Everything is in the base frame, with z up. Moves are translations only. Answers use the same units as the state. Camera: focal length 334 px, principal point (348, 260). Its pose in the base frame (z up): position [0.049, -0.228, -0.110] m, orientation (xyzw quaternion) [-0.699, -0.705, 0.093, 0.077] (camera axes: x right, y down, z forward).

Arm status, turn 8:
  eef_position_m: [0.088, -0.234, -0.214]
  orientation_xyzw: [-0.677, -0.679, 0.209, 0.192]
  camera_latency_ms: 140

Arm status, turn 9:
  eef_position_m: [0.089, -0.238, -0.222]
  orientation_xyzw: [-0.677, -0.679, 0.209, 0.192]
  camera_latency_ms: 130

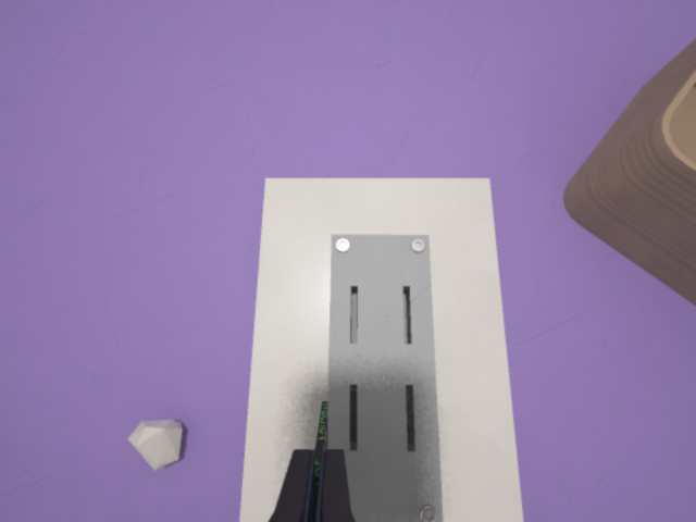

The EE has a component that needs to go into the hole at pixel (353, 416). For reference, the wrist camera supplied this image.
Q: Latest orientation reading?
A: [-0.677, -0.679, 0.209, 0.192]
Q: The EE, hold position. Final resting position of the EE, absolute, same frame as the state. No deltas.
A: [0.089, -0.238, -0.222]
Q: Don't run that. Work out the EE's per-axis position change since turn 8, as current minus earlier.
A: [0.001, -0.004, -0.008]
